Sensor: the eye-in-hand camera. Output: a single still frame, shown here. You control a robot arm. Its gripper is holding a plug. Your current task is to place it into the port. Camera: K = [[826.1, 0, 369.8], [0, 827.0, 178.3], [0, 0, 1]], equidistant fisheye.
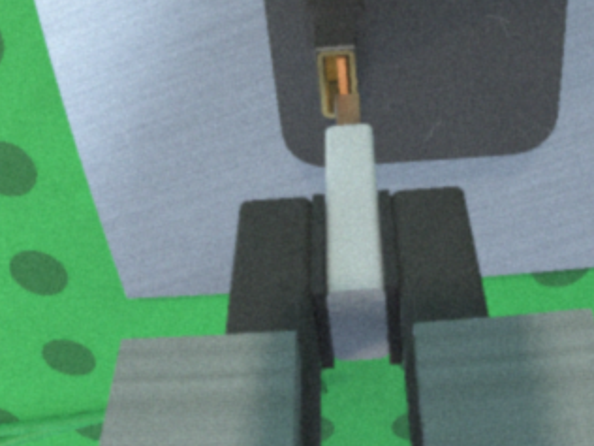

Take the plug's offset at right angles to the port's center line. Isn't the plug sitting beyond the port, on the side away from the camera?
Yes

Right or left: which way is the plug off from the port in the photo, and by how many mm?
Right, 2 mm

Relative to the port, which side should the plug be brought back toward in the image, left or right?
Left
